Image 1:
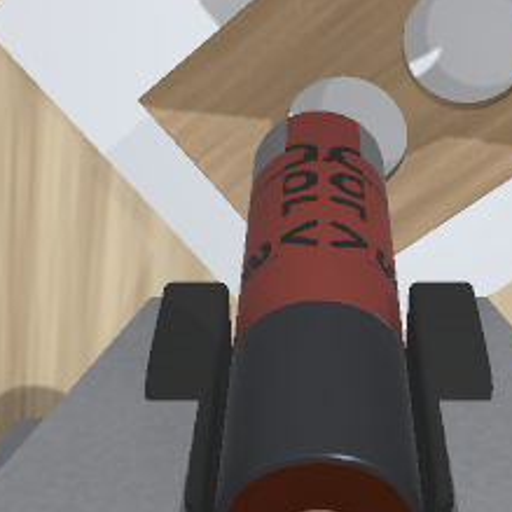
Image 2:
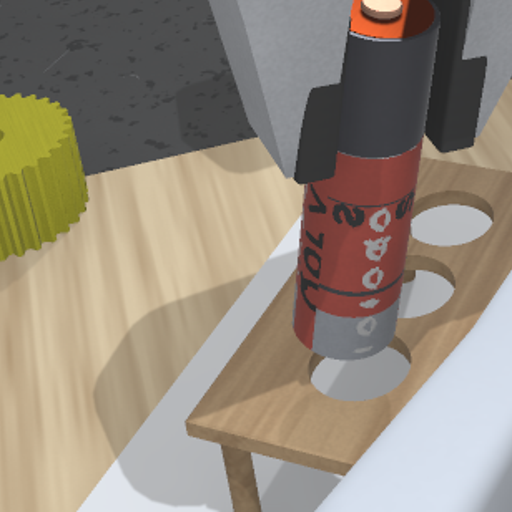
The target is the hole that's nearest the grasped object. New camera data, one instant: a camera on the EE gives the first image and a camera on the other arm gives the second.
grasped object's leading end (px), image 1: (318, 169)
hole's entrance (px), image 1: (344, 137)
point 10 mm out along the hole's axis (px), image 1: (335, 162)
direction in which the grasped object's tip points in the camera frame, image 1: [0.00, -0.59, 0.81]
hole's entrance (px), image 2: (359, 363)
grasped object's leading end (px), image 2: (344, 324)
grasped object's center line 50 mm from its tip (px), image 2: (371, 90)
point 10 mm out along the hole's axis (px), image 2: (354, 321)
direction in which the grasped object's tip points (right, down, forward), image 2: [-0.12, 0.85, 0.51]
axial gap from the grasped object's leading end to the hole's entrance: 11 mm
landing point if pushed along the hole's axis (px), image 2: (350, 371)
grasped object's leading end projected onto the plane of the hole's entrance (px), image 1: (329, 142)
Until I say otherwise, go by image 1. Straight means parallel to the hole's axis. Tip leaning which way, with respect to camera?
Toward the camera.
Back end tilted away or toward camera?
away
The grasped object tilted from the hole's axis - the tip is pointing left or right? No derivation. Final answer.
left
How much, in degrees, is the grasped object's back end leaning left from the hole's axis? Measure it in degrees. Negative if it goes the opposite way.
-10.5
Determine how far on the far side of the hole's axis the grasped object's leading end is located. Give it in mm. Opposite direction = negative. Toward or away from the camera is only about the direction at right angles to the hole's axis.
2
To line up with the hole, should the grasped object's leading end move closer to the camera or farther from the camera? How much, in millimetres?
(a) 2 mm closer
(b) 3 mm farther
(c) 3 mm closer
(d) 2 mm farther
a
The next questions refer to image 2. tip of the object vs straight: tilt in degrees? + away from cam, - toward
+3.3°
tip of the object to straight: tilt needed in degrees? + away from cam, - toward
-3.3°
